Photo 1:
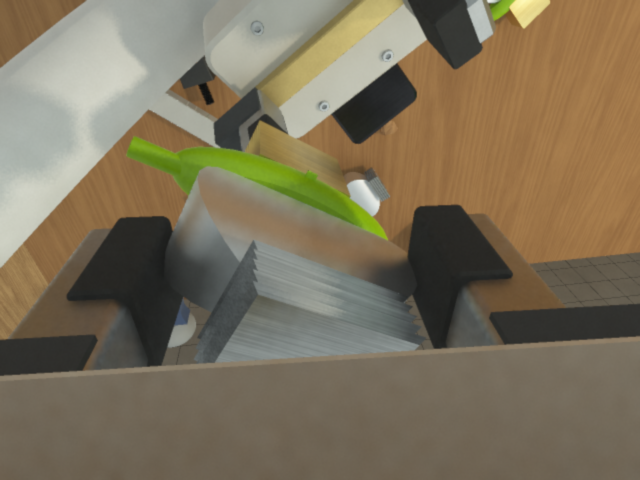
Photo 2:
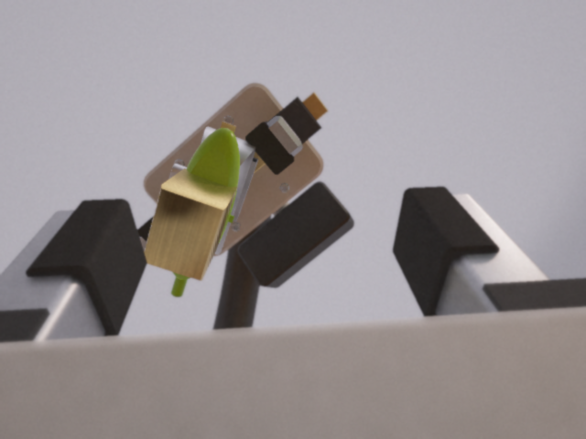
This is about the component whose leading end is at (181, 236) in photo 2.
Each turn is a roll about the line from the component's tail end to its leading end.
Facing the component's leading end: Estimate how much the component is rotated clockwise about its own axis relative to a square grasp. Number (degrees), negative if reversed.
-30.1

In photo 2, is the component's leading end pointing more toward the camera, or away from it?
toward

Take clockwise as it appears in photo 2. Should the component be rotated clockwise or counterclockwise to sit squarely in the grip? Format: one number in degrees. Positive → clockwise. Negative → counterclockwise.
30.1

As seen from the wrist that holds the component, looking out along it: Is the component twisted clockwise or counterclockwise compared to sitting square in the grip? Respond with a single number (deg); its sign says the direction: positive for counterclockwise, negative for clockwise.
-30.1
